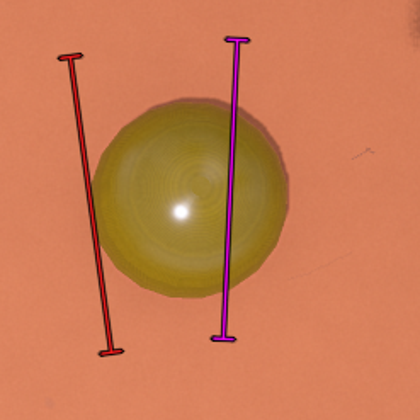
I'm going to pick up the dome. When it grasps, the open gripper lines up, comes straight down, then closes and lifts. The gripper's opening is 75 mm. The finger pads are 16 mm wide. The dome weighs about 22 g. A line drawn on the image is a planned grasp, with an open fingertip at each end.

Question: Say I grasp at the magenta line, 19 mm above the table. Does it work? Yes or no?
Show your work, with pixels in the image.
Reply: Open fingertips: [223, 338] and [237, 39]
Way in: clear.
The fingers overlap it by 7 mm from their tips.
They meet a corner or a slope.
That's too steep for friction to hold.
Answer: No
